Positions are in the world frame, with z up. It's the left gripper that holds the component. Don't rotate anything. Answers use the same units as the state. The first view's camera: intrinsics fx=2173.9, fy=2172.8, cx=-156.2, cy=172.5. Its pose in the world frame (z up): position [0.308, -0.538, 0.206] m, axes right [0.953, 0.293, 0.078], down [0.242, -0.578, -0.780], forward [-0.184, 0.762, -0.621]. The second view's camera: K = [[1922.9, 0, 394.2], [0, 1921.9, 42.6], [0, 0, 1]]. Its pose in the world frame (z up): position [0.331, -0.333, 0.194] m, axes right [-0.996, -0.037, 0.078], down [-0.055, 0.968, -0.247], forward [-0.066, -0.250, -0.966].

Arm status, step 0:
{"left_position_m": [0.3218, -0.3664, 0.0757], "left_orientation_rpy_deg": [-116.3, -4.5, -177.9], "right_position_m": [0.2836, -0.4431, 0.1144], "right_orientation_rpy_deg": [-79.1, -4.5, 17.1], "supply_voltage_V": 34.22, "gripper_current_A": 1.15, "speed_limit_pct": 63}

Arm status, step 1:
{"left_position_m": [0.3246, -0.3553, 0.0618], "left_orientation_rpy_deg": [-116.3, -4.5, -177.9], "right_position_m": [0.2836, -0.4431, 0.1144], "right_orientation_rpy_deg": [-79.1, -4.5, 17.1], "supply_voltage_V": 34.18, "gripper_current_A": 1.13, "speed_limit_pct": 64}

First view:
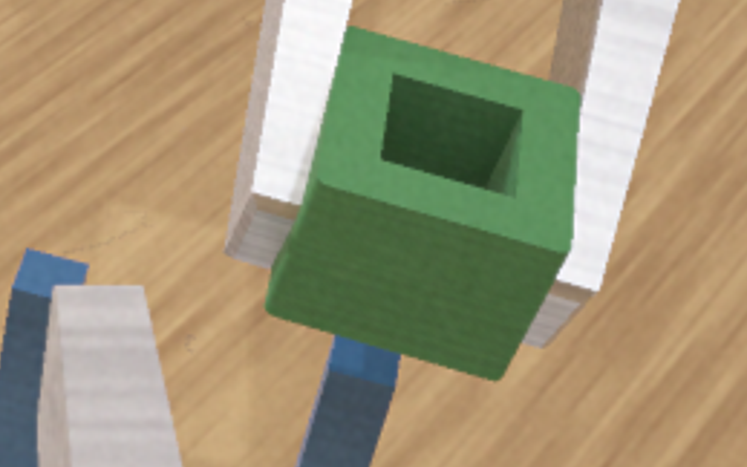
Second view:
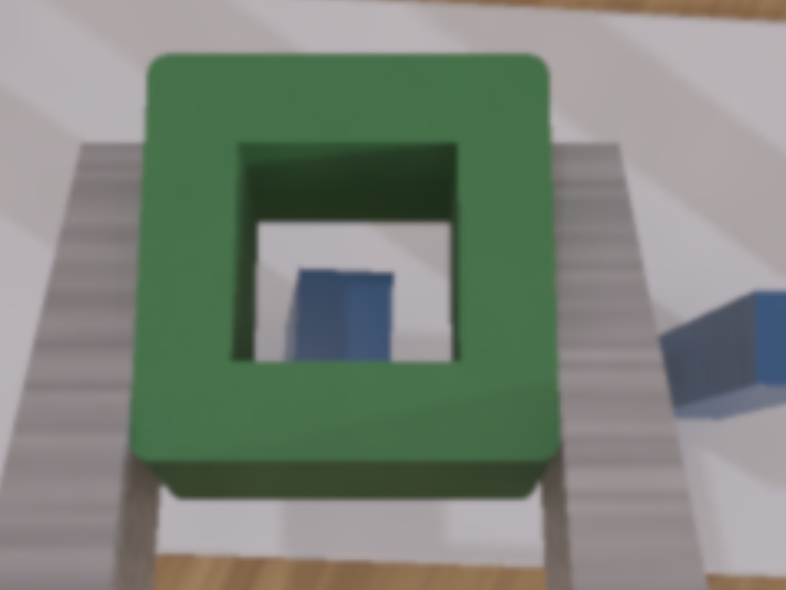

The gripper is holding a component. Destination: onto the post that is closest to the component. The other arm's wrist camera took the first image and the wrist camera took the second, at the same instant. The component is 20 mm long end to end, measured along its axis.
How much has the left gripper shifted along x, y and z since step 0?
[0.0028, 0.0111, -0.0139]
